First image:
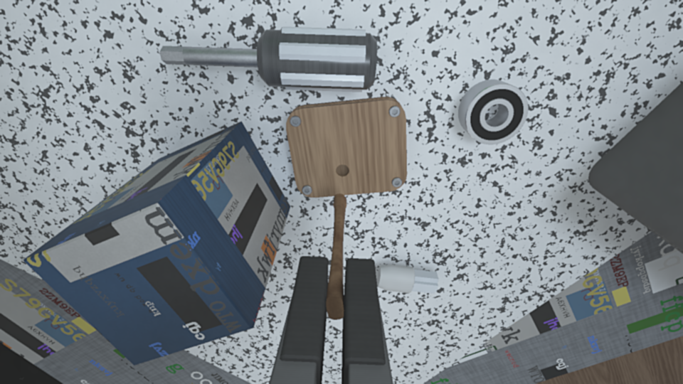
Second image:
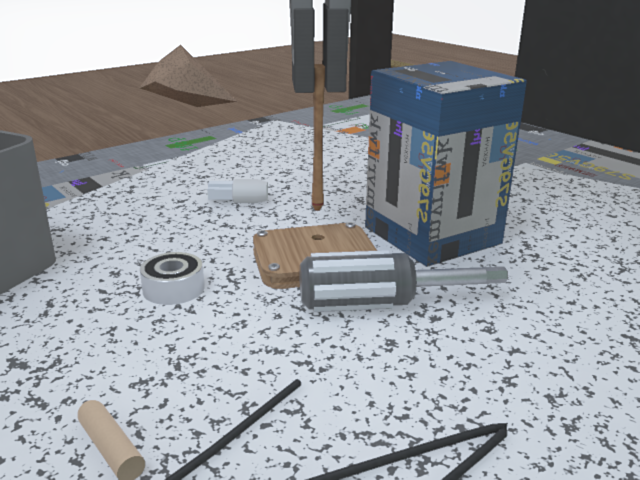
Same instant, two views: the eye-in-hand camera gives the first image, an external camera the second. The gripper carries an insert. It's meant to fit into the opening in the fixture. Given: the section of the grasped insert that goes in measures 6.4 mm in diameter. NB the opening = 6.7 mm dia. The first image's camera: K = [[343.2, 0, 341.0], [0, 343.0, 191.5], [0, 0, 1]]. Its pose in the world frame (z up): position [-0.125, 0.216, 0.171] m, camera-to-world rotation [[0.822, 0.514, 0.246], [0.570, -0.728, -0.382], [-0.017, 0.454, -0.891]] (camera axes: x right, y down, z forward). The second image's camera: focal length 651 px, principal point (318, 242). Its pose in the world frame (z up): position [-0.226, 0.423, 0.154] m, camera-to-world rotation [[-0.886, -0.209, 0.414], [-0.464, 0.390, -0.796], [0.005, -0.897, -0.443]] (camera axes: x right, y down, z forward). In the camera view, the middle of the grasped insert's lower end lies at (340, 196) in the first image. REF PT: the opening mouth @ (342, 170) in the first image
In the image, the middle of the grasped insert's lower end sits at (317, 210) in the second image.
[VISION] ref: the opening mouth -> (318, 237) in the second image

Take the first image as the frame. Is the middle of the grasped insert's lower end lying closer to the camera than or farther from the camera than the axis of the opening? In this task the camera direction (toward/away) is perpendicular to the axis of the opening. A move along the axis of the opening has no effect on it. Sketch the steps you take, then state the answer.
The first image: tip at (340, 196), opening at (342, 170)
The second image: tip at (317, 210), opening at (318, 237)
Let g be the gap along the axis, d the offset away from the first image's camera, and s the offset to the right in the first image
s ≈ -0.5 mm
In the first image it looks 13.0 mm out along the axis: 0.4 g + 0.92 d = 13.0
In the second image it looks 14.0 mm out along the axis: 0.9 g + 0.43 d - 0.04 s = 14.0
Solving: g = 11.1 mm, d = 9.3 mm
Answer: Farther
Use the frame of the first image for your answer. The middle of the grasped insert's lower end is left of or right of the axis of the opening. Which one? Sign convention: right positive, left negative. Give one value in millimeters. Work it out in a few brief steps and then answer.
Tip at (340, 196), opening at (342, 170)
Gap along the axis ≈ 11.1 mm
Pushed straight in, it lands at (340, 187)
Its miss has a component of 1.0 px left
Scale that way ≈ 1.92 px/mm
Offset = 1.0 / 1.92 = 0.5 mm
Answer: -0.5
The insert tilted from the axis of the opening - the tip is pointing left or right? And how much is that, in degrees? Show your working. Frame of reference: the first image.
Tip at (340, 196)
50 mm back along its center line: (337, 260)
If it were straight, that would be at (337, 259)
The difference has a component of 0.2 px left
At about 2.71 px/mm, that's 0.2 / 2.71 = 0.1 mm
Its back end leans asin(0.1 / 50) = 0° that way
Answer: 0°
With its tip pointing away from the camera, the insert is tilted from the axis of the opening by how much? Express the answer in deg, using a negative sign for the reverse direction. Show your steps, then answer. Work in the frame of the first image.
If it were straight, the insert would be seen about 28° from end-on
It's seen about 28° from end-on
Its back end leans 28 - 28 = 0°
Answer: 0
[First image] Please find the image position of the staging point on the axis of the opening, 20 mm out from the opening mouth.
(341, 187)
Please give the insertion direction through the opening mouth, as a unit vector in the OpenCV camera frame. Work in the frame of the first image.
[0.02, -0.45, 0.89]
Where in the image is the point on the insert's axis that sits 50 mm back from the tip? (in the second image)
(318, 115)
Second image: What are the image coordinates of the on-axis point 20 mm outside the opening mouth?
(318, 201)
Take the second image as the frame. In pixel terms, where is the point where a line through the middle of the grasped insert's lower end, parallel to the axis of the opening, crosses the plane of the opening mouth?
(317, 229)
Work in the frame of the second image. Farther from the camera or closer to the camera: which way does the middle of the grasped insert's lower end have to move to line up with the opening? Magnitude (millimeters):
Closer, 9.4 mm
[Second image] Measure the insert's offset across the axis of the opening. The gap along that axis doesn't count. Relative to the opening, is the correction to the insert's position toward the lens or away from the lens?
Toward the lens
